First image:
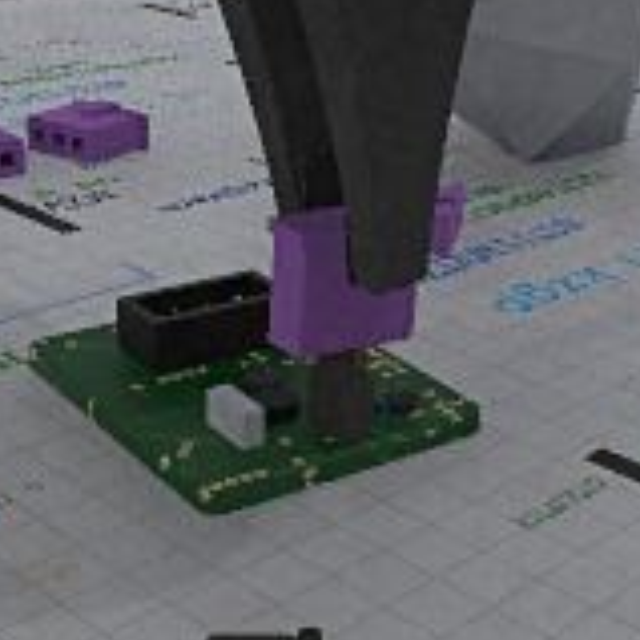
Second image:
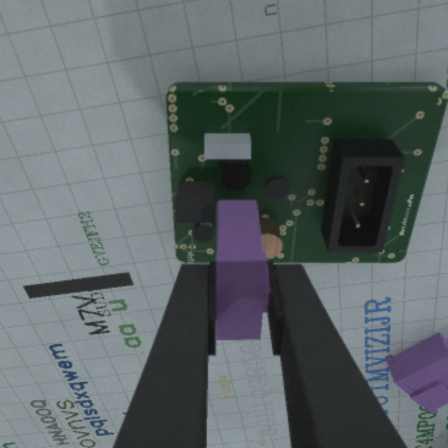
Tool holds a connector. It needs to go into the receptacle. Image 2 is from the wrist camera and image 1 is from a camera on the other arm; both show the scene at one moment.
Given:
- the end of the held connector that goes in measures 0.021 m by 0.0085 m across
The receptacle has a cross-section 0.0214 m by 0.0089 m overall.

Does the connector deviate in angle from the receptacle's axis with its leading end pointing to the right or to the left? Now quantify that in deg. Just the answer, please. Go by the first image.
3° left
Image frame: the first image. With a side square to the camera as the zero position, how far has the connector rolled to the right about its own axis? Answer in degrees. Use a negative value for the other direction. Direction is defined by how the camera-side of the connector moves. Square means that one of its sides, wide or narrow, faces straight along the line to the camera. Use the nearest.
+36
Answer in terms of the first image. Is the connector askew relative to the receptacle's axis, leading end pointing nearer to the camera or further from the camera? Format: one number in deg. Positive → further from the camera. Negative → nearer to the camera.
-2
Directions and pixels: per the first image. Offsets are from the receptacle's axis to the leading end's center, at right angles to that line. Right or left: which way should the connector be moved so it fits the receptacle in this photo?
left
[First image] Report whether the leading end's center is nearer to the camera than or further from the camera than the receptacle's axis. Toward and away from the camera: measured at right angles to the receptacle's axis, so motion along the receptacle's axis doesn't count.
Nearer
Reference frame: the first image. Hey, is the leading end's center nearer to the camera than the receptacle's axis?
Yes
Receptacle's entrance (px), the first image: [206, 295]
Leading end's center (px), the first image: [341, 339]
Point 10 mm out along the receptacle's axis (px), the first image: [205, 235]
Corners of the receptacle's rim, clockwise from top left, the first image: [132, 299], [249, 274], [278, 291], [159, 317]
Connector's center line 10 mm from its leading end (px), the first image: [346, 275]
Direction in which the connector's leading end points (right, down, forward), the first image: [-0.09, 0.94, 0.34]
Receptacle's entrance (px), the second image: [364, 208]
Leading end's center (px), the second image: [236, 236]
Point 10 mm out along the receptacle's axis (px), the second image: [378, 237]
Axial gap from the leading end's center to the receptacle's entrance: 0.8 mm
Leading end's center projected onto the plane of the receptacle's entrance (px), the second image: [235, 233]
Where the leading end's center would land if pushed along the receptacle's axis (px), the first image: [341, 345]
